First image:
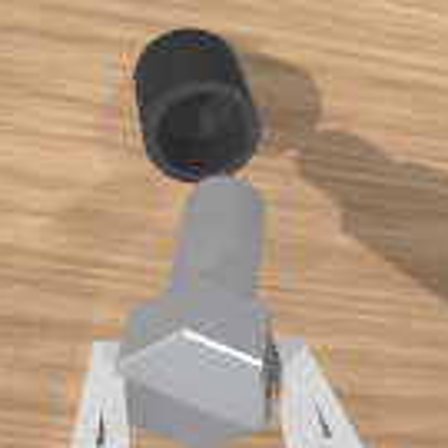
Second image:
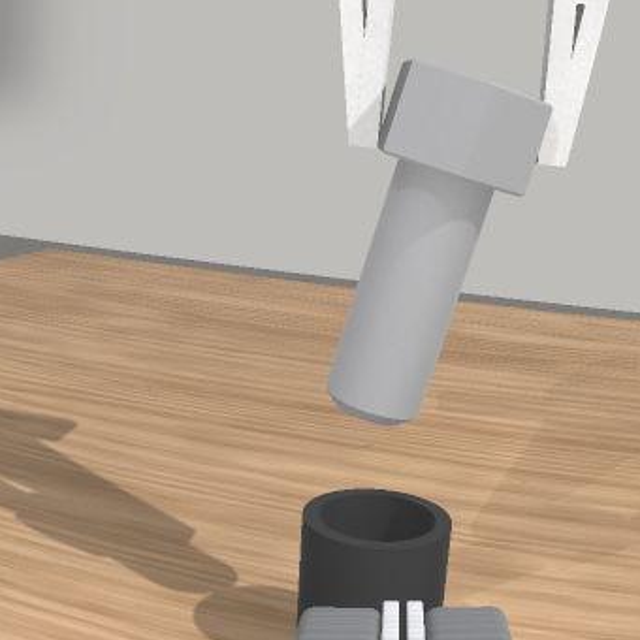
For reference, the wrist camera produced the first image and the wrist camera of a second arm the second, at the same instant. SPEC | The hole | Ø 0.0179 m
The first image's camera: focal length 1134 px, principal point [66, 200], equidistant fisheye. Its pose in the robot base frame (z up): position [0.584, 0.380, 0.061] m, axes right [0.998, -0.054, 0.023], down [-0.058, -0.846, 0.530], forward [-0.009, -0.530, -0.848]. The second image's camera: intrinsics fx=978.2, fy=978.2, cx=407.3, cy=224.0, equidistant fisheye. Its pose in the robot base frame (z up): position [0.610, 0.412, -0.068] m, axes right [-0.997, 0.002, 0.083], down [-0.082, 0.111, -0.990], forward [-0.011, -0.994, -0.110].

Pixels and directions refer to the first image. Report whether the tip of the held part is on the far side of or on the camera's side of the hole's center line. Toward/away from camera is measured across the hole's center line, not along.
far side
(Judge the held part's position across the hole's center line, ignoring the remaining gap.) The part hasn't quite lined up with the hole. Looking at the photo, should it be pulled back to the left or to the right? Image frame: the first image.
It should be pulled back to the left.
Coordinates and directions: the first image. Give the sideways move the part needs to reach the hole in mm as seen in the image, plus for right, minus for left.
-1.0 mm
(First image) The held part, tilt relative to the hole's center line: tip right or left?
right
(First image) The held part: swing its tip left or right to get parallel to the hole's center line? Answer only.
left
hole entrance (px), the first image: [202, 133]
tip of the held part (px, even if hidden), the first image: [226, 204]
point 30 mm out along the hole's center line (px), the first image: [224, 219]
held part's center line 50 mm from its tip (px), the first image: [194, 385]
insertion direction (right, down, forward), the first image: [-0.02, -0.53, 0.85]
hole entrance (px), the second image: [377, 516]
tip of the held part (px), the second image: [368, 410]
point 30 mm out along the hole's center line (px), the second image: [393, 324]
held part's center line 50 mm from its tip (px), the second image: [471, 97]
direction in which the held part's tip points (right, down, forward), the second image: [-0.31, 0.95, 0.10]
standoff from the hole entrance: 14.6 mm
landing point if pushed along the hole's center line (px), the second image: [361, 498]
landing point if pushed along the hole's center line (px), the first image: [215, 164]
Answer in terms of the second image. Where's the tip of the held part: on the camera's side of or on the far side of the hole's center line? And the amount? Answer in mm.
far side, 6.9 mm
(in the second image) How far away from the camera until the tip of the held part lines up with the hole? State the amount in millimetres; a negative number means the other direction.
-6.9
